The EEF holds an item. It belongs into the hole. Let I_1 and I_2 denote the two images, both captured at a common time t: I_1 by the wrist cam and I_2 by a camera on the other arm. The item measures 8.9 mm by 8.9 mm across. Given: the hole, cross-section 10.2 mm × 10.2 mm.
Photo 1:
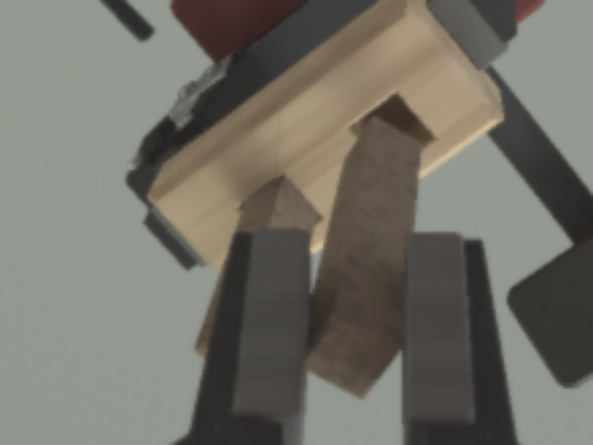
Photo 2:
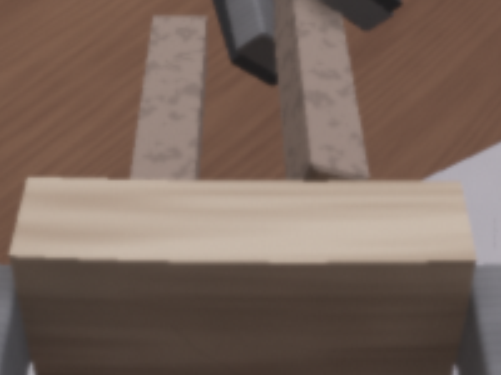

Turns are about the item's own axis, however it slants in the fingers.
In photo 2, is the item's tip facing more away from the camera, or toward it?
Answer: toward
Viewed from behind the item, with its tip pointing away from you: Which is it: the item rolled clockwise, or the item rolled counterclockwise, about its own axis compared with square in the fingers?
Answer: clockwise
